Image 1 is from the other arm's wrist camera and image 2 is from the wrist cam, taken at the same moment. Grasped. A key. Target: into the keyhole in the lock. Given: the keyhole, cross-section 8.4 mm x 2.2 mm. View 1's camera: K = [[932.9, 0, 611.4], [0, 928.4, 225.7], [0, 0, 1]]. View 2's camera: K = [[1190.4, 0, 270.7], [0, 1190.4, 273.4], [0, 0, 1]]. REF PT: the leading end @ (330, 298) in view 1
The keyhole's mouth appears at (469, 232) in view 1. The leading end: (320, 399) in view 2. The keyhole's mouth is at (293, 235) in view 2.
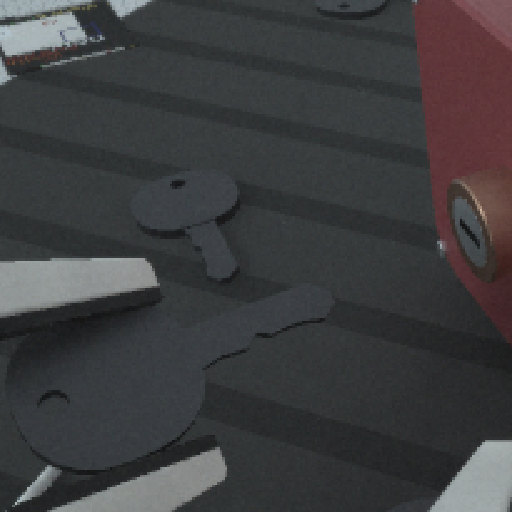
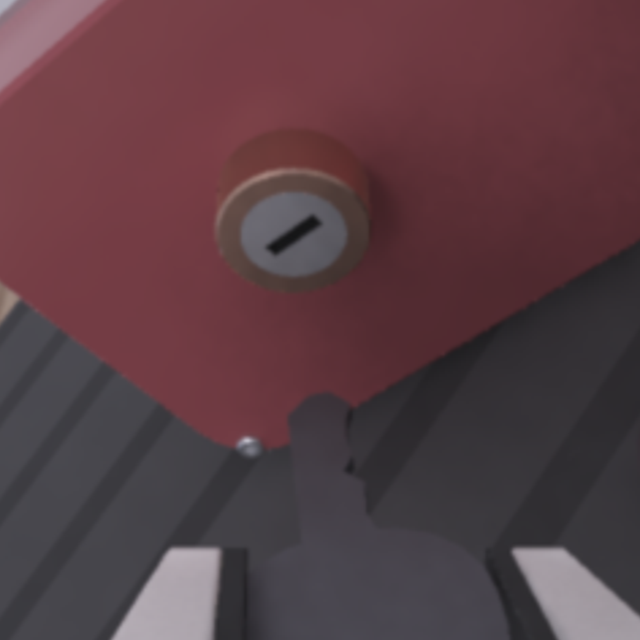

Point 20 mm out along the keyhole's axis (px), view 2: (295, 338)
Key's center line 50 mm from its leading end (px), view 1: (15, 421)
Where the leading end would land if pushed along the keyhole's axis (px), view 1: (471, 249)

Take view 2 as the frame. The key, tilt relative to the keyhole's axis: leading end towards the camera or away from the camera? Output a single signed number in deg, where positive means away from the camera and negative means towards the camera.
10

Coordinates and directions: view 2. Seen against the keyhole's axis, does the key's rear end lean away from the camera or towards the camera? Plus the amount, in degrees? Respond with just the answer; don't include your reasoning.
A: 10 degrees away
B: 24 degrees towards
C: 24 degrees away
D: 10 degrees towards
D

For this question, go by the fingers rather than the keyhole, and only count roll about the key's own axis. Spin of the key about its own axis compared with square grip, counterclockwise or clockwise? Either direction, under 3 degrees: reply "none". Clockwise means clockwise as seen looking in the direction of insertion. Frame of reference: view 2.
Counterclockwise
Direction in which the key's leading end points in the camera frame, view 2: [-0.06, -0.50, 0.87]

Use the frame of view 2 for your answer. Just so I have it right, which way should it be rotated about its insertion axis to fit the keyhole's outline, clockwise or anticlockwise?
Anticlockwise

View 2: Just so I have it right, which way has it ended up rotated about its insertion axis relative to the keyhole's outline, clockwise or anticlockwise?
Clockwise
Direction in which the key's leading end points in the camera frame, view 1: [0.74, -0.31, 0.60]

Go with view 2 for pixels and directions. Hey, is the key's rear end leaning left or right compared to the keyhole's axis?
Right

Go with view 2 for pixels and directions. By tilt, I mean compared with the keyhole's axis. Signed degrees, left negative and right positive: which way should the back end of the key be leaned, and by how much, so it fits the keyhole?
-4°
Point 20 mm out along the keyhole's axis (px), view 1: (367, 266)
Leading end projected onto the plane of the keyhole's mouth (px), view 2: (314, 250)
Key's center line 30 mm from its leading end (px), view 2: (350, 587)

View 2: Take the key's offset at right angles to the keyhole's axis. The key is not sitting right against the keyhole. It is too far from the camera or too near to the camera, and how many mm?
Too far from the camera, by 2.8 mm.
